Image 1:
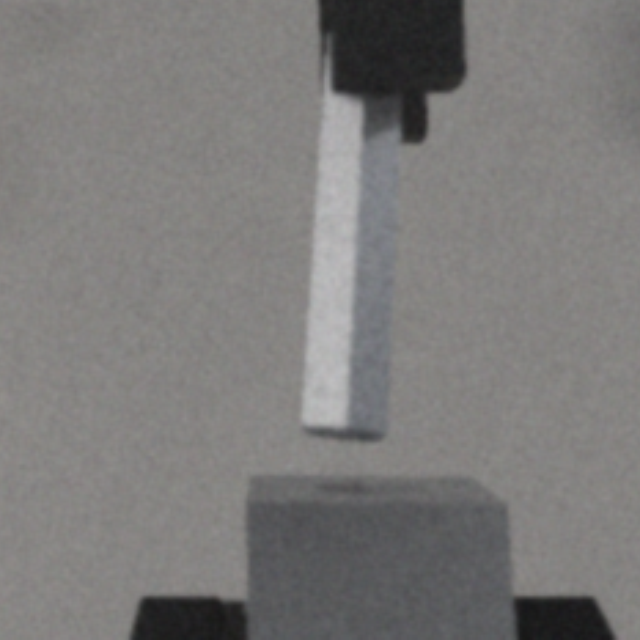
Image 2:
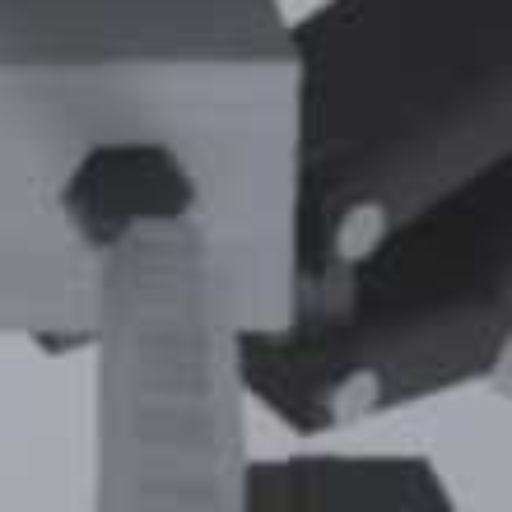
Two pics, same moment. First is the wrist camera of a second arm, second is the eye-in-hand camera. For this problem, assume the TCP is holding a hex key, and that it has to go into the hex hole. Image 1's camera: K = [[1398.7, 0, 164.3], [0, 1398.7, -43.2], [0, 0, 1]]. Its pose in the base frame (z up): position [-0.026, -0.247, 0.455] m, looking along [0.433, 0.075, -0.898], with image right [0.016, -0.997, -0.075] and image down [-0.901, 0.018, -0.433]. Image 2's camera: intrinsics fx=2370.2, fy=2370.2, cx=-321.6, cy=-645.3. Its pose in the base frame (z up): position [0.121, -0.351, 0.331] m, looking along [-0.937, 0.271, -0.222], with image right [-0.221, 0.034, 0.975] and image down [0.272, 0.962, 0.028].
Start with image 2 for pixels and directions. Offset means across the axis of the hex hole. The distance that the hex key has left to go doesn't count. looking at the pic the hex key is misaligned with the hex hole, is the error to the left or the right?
to the right
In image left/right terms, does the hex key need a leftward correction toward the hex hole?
Yes
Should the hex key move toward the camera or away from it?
toward
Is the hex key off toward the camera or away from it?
away
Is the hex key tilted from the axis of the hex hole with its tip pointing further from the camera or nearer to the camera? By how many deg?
7° further
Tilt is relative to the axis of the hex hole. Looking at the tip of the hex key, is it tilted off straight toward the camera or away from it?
Away
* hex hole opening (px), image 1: [367, 487]
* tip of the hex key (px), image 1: [343, 437]
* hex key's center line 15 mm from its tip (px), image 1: [353, 260]
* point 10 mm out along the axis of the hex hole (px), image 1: [363, 365]
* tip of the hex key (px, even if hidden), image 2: [166, 267]
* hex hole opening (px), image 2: [127, 200]
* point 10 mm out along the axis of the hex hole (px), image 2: [151, 300]
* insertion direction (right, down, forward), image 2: [0.04, -0.27, 0.96]
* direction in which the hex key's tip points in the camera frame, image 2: [0.18, -0.18, 0.97]
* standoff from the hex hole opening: 4 mm
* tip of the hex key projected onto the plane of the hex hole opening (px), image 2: [155, 225]
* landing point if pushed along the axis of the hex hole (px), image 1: [345, 490]
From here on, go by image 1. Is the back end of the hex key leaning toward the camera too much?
No
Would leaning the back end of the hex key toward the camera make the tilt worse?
No
